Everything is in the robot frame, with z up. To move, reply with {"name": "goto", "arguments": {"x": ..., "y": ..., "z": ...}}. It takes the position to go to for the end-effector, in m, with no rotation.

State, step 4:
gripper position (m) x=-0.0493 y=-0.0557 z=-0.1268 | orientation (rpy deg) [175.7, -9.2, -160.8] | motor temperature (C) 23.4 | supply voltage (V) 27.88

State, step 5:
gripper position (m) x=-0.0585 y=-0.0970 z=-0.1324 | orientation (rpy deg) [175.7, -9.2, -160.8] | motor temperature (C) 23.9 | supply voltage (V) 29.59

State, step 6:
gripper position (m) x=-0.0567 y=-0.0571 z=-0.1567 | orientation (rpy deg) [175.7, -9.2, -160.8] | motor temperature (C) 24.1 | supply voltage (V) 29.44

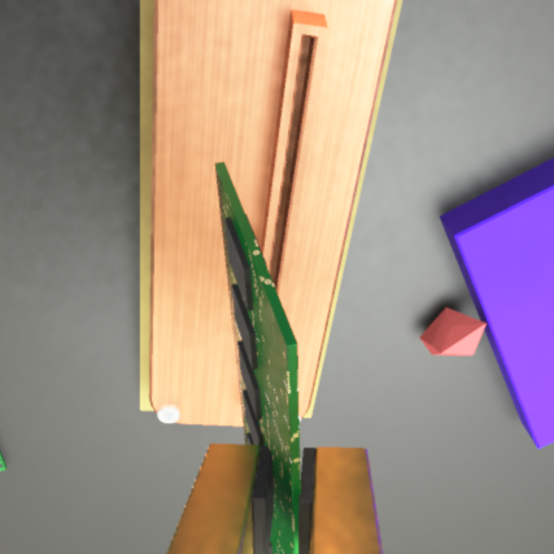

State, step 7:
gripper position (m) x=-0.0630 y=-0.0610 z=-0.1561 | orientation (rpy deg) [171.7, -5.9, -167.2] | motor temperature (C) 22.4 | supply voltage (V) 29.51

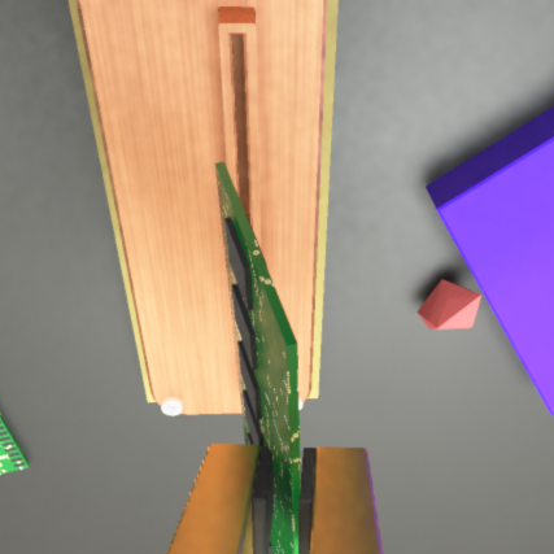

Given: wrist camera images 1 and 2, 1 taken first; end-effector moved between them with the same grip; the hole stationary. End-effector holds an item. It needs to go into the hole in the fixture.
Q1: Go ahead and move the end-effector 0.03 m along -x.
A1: {"name": "goto", "arguments": {"x": -0.0930, "y": -0.0610, "z": -0.1561}}
